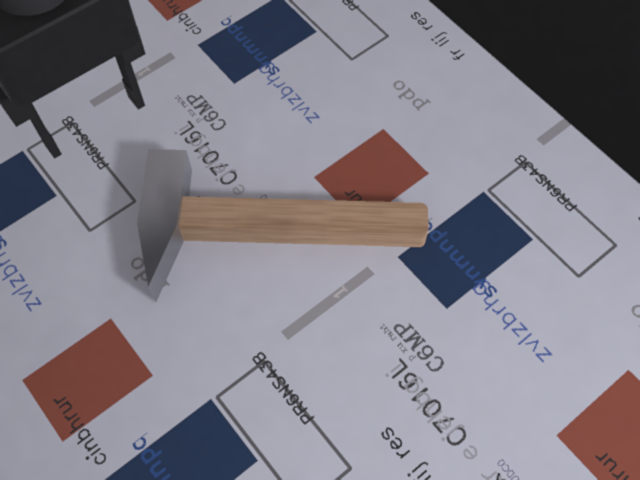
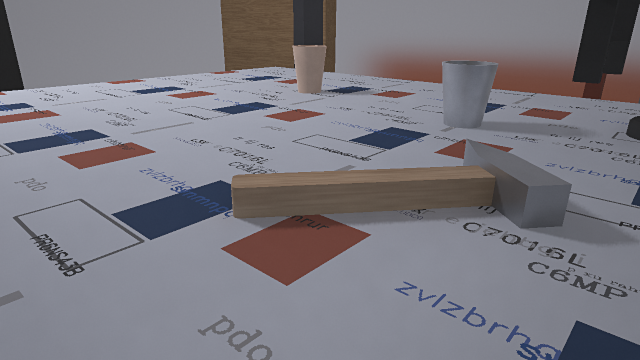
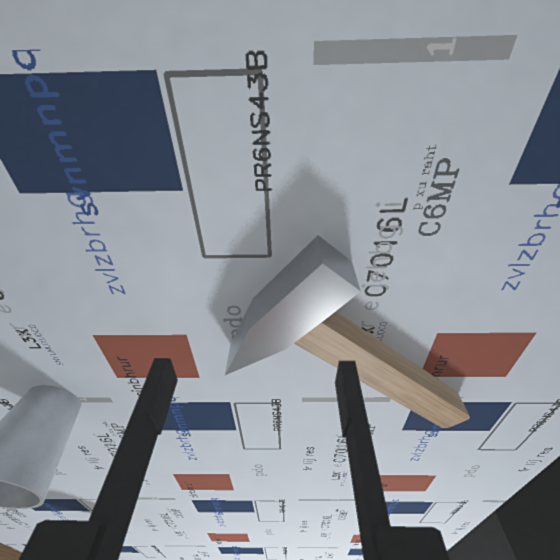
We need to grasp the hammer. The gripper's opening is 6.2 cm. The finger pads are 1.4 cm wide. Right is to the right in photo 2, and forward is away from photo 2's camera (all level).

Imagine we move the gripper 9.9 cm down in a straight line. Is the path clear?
No
